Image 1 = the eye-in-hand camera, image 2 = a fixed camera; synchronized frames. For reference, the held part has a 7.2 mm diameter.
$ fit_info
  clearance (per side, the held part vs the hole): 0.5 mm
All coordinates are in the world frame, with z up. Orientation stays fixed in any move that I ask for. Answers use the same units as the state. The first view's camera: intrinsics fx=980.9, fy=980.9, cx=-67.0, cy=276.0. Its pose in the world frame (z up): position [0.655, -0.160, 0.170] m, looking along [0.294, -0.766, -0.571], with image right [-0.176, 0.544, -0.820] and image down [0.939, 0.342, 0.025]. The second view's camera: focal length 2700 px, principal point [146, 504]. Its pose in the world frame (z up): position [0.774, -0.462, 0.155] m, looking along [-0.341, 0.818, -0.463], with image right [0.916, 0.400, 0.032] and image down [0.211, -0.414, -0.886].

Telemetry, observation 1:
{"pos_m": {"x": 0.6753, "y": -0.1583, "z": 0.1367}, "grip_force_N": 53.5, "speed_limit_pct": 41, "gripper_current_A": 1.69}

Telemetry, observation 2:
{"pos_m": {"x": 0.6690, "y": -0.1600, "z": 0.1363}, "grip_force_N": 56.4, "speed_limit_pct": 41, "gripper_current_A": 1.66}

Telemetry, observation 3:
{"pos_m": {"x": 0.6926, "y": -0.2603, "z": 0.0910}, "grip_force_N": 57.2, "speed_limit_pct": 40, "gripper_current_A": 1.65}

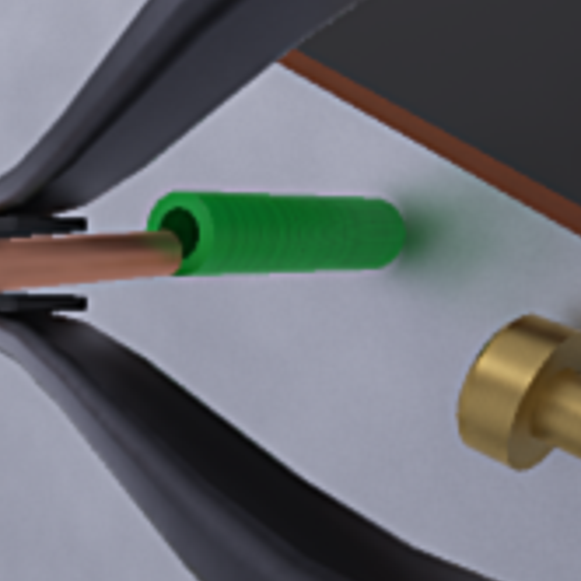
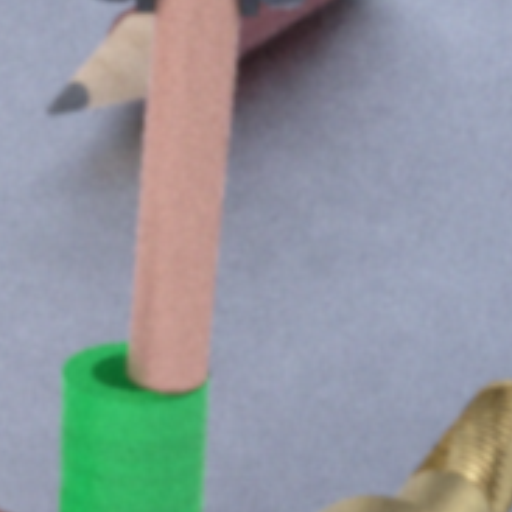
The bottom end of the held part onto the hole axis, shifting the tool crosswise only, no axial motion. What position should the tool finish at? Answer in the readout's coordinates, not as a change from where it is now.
{"x": 0.6892, "y": -0.2595, "z": 0.0910}
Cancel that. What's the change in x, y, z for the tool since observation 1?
{"x": 0.0173, "y": -0.1020, "z": -0.0457}
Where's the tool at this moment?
{"x": 0.6926, "y": -0.2603, "z": 0.0910}
